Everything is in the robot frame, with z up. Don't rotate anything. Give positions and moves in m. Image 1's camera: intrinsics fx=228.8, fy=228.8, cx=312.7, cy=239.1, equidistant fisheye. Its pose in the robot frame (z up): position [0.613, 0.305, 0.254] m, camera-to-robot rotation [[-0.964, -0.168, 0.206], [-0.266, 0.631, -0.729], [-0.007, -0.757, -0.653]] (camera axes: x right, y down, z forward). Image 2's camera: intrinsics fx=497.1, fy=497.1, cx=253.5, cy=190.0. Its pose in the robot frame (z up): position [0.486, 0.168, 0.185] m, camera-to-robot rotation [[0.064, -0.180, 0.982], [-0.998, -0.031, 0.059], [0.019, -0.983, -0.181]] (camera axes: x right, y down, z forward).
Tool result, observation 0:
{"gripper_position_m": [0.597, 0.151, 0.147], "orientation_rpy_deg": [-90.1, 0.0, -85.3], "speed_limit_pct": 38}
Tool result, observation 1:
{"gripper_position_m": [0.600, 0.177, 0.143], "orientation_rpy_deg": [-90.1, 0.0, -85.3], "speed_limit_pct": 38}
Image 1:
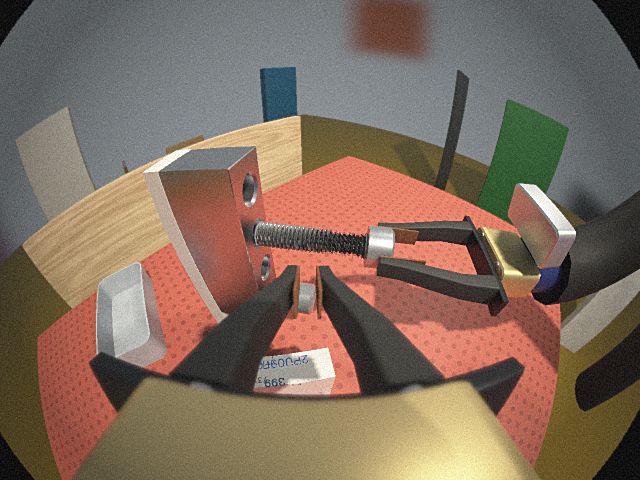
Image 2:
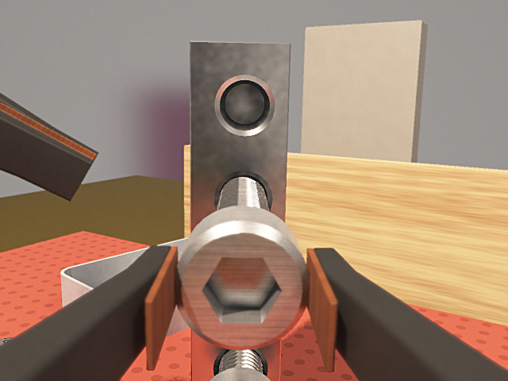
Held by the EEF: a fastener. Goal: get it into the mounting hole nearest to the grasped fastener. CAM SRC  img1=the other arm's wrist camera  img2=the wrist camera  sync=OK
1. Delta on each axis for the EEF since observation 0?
[0.003, 0.026, -0.004]
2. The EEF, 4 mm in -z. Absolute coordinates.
[0.600, 0.177, 0.139]
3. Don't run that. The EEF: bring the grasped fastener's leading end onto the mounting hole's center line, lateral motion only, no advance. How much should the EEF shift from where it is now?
[0.000, 0.000, 0.000]
